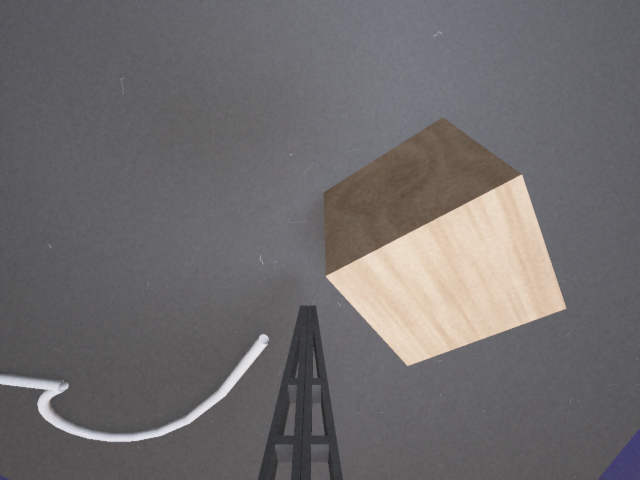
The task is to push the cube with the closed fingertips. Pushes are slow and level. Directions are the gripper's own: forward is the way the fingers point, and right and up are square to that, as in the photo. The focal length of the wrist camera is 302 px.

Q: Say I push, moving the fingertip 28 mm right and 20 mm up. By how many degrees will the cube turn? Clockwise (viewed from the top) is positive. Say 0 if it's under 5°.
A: 0

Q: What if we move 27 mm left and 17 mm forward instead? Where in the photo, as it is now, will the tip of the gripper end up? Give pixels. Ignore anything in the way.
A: [246, 283]
